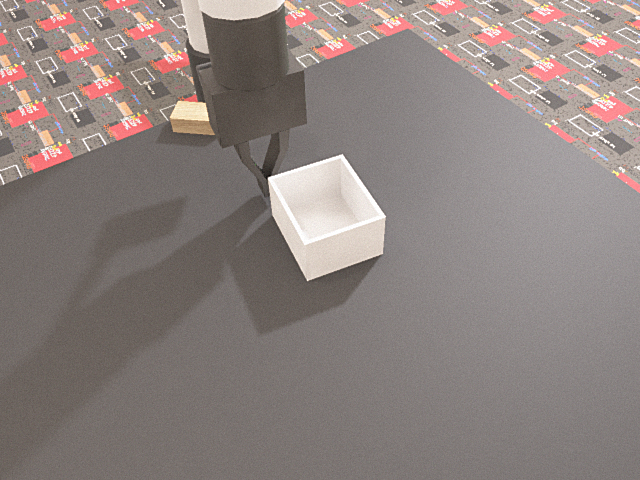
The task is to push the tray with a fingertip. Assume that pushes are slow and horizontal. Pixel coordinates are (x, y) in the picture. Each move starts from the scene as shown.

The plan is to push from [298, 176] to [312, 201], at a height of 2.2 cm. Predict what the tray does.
It slides along with almost no turn.

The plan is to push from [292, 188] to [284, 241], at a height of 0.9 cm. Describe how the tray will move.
It slides, and turns counterclockwise by about 35° (seen from above).

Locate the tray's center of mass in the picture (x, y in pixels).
[325, 219]

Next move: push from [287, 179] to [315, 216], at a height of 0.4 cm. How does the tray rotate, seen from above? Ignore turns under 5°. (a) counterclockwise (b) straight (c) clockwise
b

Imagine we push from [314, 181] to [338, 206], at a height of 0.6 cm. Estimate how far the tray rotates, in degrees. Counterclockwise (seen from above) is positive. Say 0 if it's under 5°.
-8

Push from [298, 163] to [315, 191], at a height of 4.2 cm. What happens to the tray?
It slides along with almost no turn.

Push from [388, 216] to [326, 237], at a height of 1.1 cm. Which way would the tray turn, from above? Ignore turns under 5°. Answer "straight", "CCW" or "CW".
CW

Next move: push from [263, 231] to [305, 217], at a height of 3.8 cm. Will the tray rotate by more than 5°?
No

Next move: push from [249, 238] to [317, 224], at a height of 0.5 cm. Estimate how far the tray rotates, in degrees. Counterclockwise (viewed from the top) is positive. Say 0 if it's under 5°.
-7
